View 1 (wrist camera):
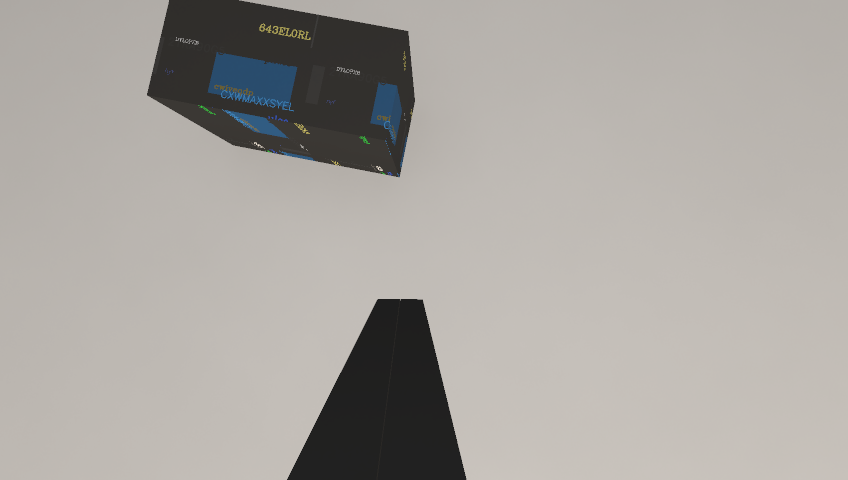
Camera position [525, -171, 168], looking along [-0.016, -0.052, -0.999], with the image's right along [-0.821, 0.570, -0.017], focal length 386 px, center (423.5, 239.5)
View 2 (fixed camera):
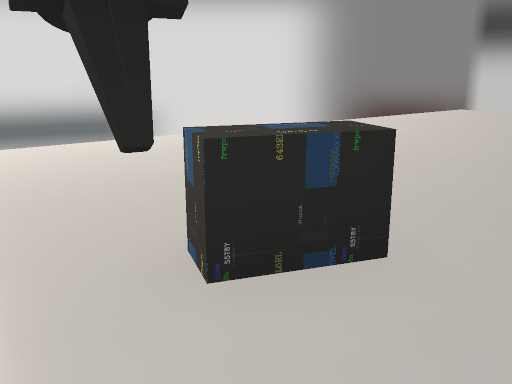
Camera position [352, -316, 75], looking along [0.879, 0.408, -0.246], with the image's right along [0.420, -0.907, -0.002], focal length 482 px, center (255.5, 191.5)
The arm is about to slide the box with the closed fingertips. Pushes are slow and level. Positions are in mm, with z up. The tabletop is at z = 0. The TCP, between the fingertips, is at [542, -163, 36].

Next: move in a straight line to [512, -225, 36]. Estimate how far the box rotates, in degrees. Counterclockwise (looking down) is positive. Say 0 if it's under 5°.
18

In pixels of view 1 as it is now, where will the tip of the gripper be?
[371, 110]

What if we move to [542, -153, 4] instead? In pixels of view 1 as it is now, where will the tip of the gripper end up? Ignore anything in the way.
[420, 317]

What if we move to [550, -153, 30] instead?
[398, 341]
